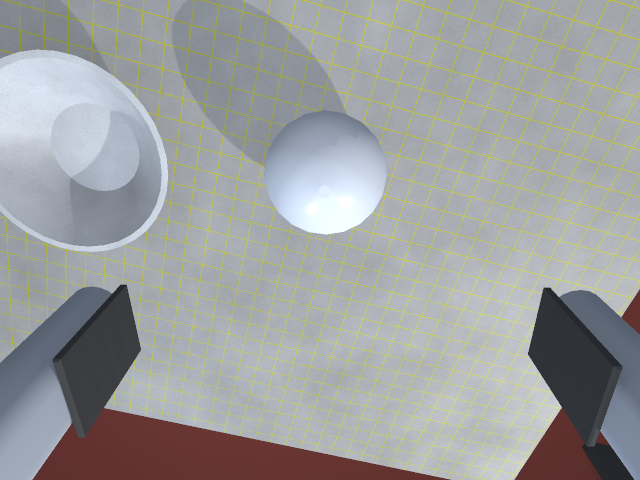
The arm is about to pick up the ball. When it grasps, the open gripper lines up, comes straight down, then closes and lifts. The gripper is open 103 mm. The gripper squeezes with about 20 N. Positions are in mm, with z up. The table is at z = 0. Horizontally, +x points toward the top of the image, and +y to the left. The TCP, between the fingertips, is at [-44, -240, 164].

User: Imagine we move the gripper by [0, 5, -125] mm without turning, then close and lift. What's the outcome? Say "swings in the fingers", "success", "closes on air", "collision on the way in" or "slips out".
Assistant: success

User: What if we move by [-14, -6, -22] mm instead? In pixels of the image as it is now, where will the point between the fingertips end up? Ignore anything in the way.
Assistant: [351, 315]

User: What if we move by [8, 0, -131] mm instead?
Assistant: [332, 164]

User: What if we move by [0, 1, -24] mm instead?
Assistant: [328, 275]
